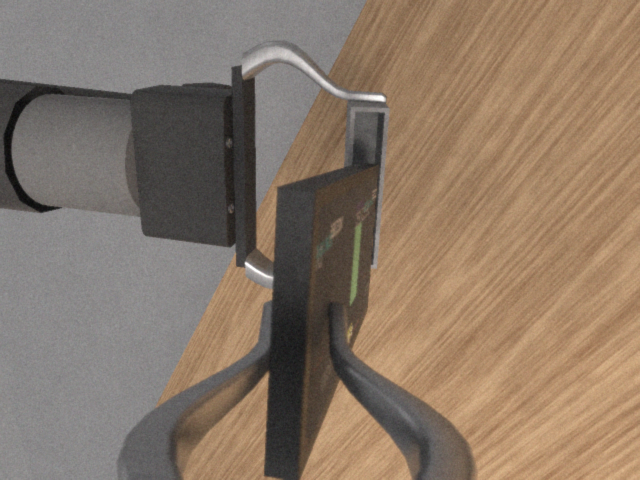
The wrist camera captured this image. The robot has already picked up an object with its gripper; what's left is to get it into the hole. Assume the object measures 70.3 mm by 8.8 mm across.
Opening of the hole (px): [364, 192]
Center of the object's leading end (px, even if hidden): [364, 238]
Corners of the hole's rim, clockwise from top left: [355, 111], [384, 112], [373, 265], [346, 264]
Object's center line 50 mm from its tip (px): [348, 260]
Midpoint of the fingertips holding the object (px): [304, 305]
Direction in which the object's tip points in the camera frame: [0.20, -0.17, 0.96]
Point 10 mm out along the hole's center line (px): [366, 198]
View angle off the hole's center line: 18°
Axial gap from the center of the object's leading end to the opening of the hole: 7.5 mm
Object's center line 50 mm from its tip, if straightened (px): [374, 285]
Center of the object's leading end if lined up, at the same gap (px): [366, 197]
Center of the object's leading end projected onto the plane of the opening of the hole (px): [362, 232]
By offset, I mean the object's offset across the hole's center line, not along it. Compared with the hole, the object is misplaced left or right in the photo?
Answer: Left
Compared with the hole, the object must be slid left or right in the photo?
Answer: Right
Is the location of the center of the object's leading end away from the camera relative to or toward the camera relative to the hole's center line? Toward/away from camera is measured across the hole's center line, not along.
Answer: Away
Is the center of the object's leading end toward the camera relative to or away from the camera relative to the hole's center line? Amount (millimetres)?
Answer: Away, 19.4 mm
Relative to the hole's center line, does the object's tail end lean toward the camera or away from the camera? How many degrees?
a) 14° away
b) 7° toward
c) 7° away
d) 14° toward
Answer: d
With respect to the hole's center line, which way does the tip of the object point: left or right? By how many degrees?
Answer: Right, 9°
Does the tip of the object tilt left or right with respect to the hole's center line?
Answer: Right
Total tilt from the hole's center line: 17°
